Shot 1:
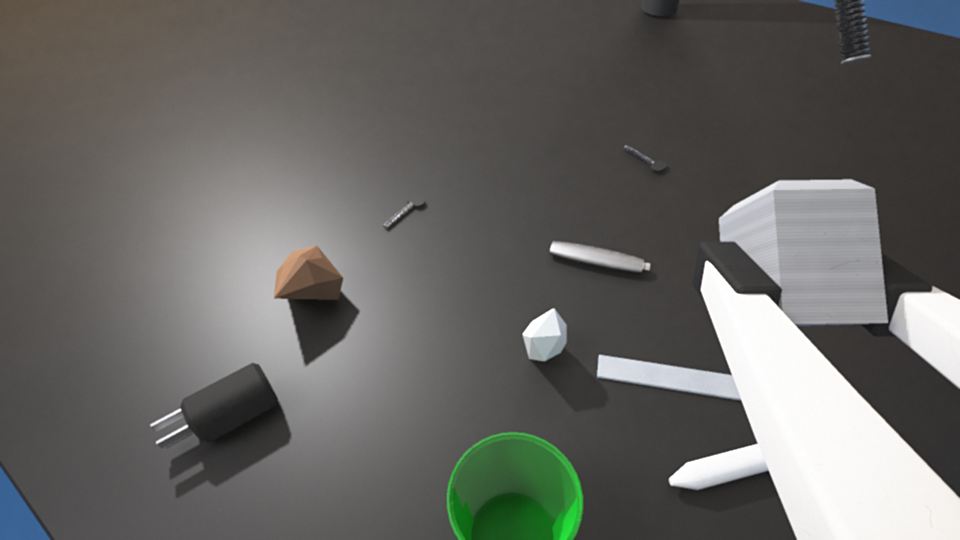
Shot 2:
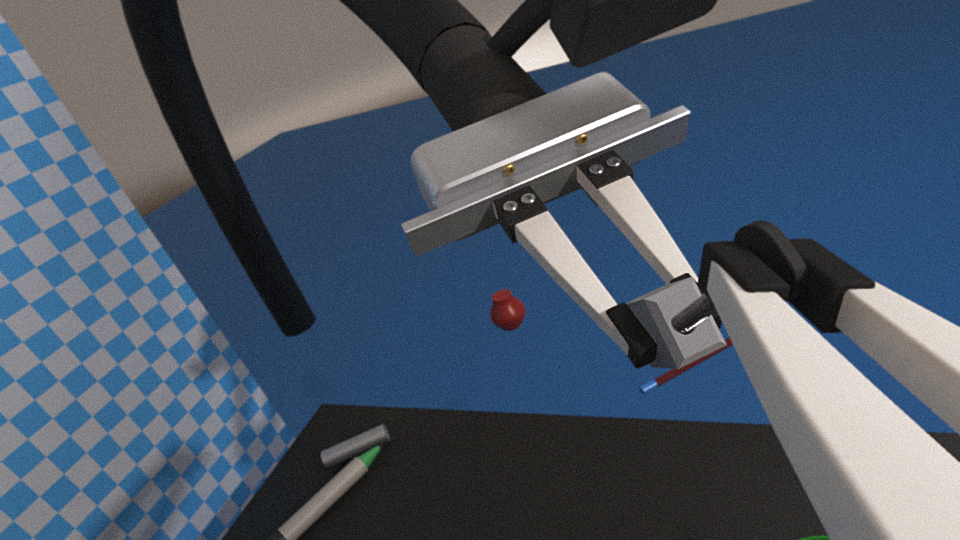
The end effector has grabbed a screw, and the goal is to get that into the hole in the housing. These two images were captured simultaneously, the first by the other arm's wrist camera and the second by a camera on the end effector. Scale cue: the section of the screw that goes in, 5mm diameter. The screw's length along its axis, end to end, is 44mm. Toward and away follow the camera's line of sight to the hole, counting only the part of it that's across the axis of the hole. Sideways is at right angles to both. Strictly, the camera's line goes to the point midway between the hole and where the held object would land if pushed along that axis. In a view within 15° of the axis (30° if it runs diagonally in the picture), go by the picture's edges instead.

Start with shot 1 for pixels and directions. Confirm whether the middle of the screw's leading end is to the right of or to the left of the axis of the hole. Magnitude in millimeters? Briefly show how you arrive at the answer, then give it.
Tip at (856, 61), hole at (792, 194)
Gap along the axis ≈ 24.9 mm
Pushed straight in, it lands at (868, 187)
Its miss has a component of 75.9 px to the right
Scale that way ≈ 6.21 px/mm
Offset = 75.9 / 6.21 = 12.2 mm
Final answer: right, 12.2 mm
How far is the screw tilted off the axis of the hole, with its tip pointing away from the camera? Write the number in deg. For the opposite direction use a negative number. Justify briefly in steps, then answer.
Tip at (856, 61)
10 mm back along its center line: (849, 8)
If it were straight, that would be at (851, 12)
The difference has a component of 6.8 px nearer to the camera
At about 2.54 px/mm, that's 6.8 / 2.54 = 2.7 mm
Its back end leans asin(2.7 / 10) = 16° that way, so its tip points further from the camera
Final answer: +16
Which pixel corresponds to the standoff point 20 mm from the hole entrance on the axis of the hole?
(784, 96)
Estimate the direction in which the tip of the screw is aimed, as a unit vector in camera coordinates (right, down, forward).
[0.18, 0.98, 0.09]
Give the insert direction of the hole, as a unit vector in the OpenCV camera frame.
[0.01, 0.99, -0.12]
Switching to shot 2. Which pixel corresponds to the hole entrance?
(685, 324)
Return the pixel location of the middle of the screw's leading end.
(679, 324)
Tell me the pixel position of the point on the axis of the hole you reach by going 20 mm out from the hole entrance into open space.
(717, 320)
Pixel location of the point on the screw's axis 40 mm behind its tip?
(772, 258)
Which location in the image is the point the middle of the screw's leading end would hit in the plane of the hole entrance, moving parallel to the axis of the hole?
(645, 328)
